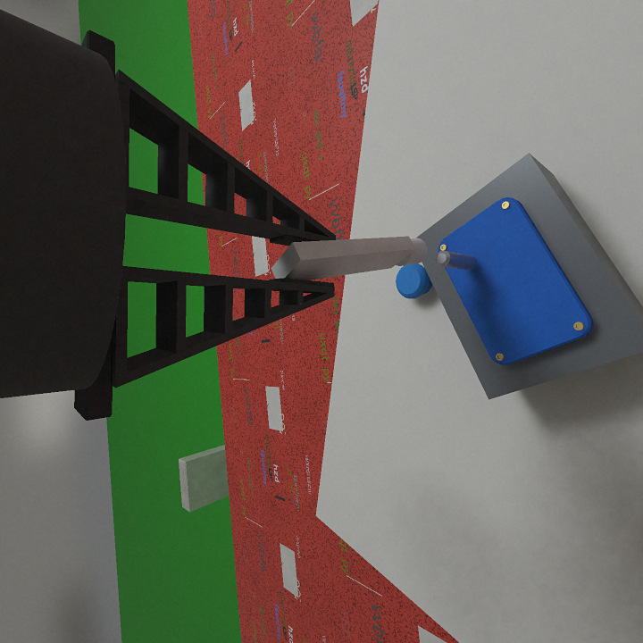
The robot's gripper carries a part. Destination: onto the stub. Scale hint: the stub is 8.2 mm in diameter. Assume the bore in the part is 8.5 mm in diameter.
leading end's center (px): (416, 250)
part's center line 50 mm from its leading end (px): (352, 257)
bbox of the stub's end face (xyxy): [436, 253, 446, 263]
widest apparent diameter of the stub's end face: 10 px
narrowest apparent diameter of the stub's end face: 9 px
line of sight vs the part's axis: 32°
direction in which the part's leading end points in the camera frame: [0.74, -0.18, 0.65]
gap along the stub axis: 6.8 mm
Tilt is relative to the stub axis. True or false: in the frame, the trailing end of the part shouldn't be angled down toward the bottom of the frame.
True
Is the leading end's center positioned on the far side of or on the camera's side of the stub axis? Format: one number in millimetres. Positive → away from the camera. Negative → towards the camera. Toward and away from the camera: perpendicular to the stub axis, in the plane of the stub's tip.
+11.3
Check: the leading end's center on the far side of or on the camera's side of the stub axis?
far side
